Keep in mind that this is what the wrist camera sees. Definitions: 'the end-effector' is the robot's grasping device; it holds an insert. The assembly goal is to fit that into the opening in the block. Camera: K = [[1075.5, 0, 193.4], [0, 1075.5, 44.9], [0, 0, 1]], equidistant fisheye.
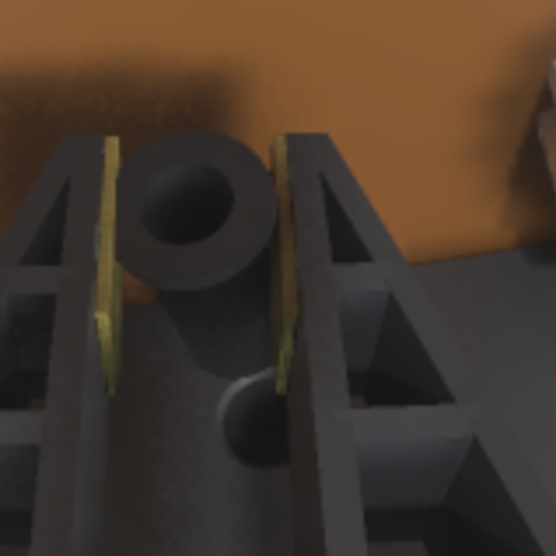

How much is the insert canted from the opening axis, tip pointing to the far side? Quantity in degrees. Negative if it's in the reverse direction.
5

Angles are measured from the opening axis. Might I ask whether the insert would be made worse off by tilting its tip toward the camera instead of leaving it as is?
No

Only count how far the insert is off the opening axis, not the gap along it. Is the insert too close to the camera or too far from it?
Too far

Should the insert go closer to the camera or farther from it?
Closer
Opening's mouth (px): [270, 417]
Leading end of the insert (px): [237, 330]
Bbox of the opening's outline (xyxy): [221, 373, 320, 463]
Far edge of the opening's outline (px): [254, 377]
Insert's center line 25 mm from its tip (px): [195, 225]
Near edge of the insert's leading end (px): [255, 374]
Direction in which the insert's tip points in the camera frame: [0.20, 0.64, 0.74]
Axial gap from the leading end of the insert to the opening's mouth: 23.4 mm
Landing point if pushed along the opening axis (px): [270, 411]
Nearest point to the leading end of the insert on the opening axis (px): [237, 336]
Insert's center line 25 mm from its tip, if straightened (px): [189, 211]
